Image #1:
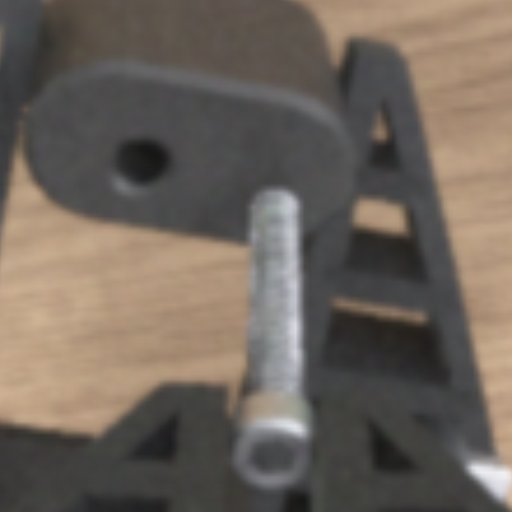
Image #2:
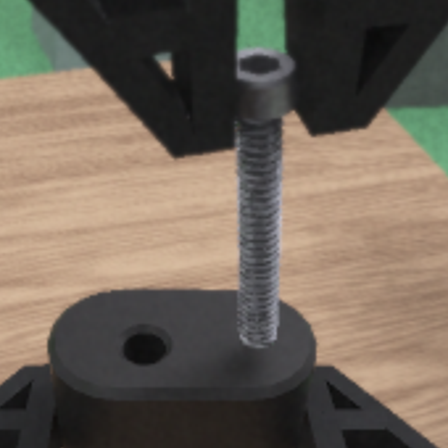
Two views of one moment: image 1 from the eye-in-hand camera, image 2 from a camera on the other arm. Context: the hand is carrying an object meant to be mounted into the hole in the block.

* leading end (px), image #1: (275, 208)
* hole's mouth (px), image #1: (140, 166)
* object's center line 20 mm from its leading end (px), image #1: (273, 353)
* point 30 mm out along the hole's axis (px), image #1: (142, 394)
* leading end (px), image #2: (258, 335)
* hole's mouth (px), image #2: (144, 344)
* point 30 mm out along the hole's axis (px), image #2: (139, 91)
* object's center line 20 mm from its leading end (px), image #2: (259, 179)
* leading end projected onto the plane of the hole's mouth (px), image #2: (256, 348)
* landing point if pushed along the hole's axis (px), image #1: (273, 196)
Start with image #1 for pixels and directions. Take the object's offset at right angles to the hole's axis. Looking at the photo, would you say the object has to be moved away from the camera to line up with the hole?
No
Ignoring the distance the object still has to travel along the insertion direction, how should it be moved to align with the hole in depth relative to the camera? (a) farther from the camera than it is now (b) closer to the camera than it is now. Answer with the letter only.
b
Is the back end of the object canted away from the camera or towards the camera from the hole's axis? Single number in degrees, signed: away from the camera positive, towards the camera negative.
-0.5
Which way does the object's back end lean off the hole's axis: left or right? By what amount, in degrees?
4.7° left
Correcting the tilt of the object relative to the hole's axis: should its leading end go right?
no
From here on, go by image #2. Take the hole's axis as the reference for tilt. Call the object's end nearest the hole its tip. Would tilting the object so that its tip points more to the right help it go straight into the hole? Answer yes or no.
no
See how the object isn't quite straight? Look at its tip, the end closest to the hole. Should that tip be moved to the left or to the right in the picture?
Left
